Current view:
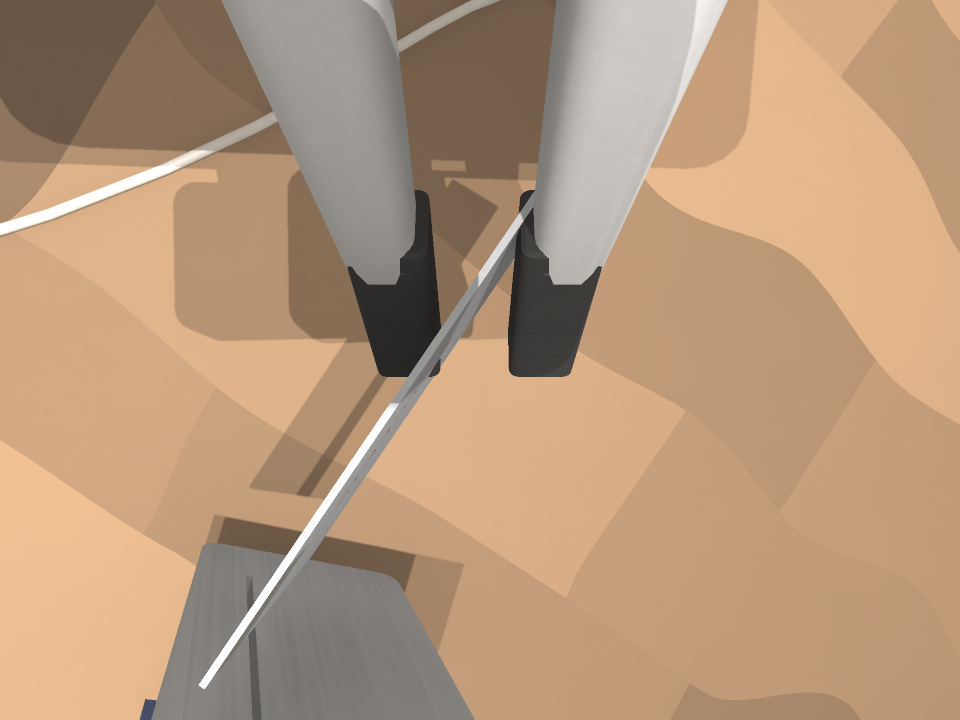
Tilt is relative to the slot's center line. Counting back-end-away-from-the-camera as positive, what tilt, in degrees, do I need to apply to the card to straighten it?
4 degrees

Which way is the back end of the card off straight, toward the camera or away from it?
Toward the camera, by 4°.

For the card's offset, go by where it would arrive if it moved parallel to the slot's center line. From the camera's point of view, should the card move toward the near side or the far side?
Toward the far side.

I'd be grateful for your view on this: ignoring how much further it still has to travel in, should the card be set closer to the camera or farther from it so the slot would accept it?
farther

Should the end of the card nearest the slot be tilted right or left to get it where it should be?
right

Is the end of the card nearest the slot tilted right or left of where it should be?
left

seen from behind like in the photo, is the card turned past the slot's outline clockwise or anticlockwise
clockwise

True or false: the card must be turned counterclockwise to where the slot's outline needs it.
True
